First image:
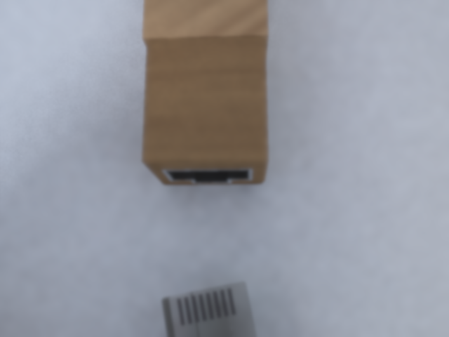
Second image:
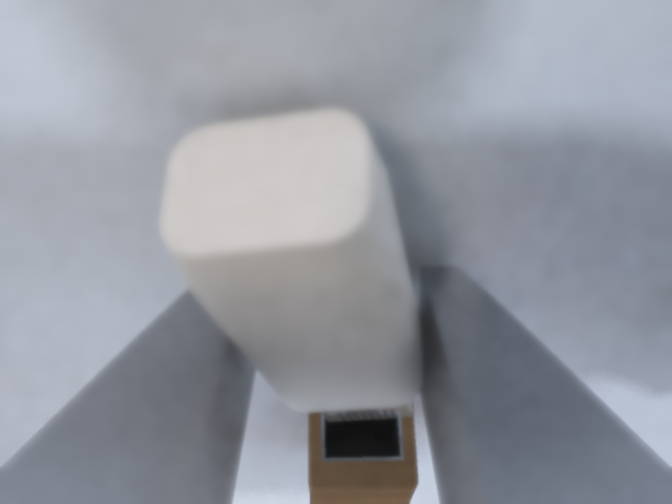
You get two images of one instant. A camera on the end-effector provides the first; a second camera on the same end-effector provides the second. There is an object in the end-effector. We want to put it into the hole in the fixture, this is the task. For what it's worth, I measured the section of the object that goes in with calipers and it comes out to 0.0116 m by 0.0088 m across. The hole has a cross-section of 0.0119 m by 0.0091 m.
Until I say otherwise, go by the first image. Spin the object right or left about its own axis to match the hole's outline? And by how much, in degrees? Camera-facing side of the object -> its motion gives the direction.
Left, 1 deg
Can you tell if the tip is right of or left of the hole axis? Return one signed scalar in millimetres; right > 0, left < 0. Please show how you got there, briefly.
Tip at [205, 289], hole at [209, 174]
Gap along the axis ≈ 16.5 mm
Pushed straight in, it lands at [205, 176]
Its miss has a component of 3.2 px left
Scale that way ≈ 6.68 px/mm
Offset = 3.2 / 6.68 = 0.5 mm
Answer: -0.5
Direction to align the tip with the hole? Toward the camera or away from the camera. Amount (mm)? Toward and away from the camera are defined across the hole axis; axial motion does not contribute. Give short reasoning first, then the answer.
The first image: tip at [205, 289], hole at [209, 174]
The second image: tip at [369, 396], hole at [361, 435]
Let g be the gap along the axis, d the offset away from the first image's camera, and s the offset to the right in the first image
s ≈ -0.5 mm
In the first image it looks 16.3 mm out along the axis: 0.98 g + 0.21 d = 16.3
In the second image it looks 5.4 mm out along the axis: 0.28 g + 0.96 d - 0.06 s = 5.4
Solving: g = 16.5 mm, d = 0.8 mm
Answer: Toward, 0.8 mm
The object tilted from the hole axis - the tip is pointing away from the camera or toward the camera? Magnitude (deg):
Away, 2 deg
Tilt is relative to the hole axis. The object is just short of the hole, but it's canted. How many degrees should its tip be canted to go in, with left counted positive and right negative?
-11°
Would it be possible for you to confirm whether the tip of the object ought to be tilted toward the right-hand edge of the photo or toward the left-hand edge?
It ought to be tilted toward the right-hand edge.
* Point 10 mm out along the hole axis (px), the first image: [208, 242]
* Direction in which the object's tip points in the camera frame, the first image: [-0.19, -0.95, 0.24]
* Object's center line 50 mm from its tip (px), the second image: [271, 195]
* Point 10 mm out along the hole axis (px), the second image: [364, 416]
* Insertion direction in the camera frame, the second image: [0.00, 0.51, 0.86]
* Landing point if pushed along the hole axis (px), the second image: [365, 430]
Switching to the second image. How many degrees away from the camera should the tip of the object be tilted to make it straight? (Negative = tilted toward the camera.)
-3°
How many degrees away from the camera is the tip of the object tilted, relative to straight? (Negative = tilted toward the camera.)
3°
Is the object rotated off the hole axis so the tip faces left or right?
Right
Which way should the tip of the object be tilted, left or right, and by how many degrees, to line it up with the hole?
Left, 11 degrees
